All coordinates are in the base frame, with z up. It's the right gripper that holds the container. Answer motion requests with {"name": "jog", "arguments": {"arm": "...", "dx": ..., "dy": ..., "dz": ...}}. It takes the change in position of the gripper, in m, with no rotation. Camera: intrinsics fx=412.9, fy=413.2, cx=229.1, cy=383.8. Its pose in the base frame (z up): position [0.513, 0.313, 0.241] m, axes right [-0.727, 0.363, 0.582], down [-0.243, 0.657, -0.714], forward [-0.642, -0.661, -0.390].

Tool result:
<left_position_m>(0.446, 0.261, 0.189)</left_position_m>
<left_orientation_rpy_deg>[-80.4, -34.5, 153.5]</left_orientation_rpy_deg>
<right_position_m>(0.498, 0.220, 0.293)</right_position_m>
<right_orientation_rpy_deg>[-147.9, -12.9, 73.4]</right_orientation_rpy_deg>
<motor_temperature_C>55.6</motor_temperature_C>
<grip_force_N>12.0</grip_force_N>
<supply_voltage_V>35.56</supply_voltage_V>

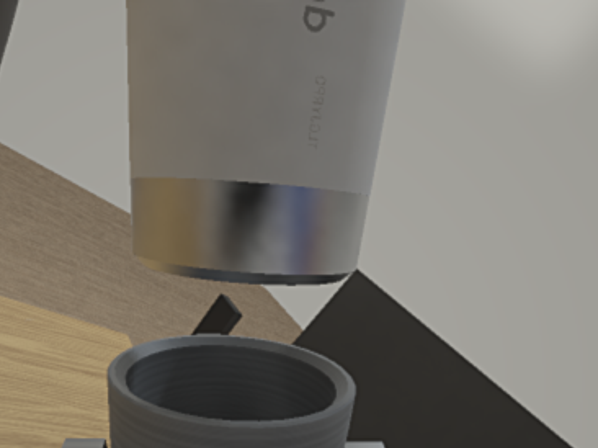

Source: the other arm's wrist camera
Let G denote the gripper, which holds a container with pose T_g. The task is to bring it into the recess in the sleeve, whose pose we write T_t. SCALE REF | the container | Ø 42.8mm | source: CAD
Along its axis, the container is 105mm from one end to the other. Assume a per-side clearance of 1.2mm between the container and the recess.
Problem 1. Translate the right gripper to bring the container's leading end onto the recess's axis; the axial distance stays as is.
{"name": "jog", "arguments": {"arm": "right", "dx": 0.001, "dy": 0.000, "dz": 0.000}}
